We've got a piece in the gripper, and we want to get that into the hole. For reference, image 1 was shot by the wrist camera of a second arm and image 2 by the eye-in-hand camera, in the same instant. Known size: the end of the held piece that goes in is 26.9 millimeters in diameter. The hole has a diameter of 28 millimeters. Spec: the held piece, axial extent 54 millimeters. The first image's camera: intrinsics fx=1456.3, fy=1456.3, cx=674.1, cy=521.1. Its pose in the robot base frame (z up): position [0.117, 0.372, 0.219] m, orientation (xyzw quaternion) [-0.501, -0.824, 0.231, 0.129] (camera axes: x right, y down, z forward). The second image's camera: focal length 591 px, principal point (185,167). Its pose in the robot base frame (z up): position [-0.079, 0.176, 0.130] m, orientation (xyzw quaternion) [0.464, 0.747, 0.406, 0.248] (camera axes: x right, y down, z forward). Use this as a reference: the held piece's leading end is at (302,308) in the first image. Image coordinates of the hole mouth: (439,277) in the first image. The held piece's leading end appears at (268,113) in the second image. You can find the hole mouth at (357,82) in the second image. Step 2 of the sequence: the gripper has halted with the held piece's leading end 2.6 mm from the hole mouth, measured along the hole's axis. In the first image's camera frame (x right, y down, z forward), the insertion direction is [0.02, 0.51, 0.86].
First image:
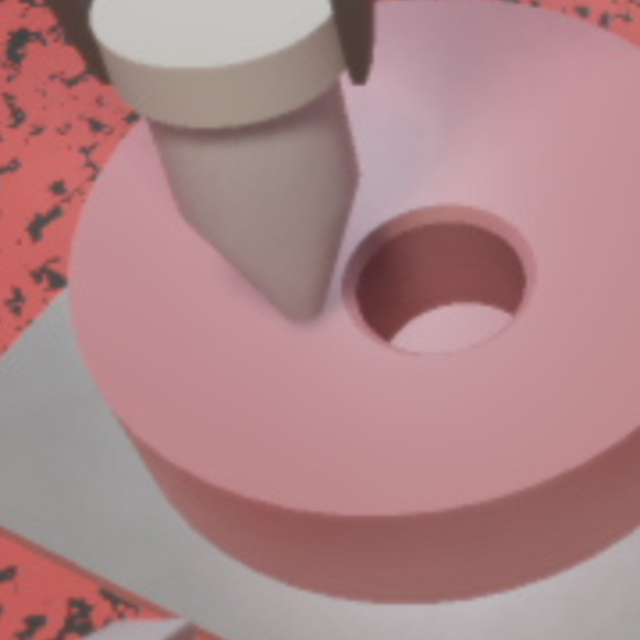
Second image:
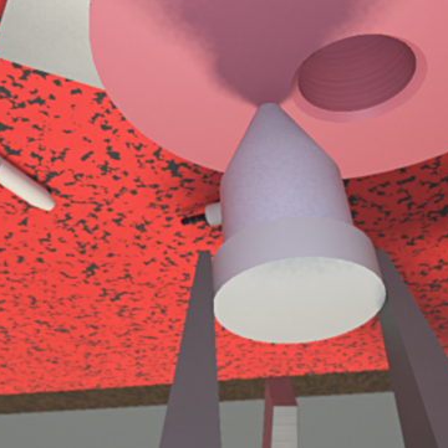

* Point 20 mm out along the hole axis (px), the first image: (418,191)
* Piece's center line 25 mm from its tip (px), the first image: (266,179)
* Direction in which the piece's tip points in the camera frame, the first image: [0.02, 0.64, 0.77]
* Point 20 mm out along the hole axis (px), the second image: (372,150)
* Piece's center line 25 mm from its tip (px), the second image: (280,189)
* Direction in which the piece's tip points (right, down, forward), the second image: [-0.01, -0.74, 0.67]
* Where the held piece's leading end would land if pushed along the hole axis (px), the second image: (268,105)
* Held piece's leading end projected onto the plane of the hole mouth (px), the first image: (306,318)
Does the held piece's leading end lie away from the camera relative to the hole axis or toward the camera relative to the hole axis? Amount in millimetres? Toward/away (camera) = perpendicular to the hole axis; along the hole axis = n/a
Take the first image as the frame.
0.8 mm toward
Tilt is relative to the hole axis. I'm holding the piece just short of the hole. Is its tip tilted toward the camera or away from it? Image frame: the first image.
Toward the camera.
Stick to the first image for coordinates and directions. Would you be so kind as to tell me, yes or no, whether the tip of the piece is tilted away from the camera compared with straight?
No
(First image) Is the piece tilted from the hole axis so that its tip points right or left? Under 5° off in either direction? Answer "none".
none
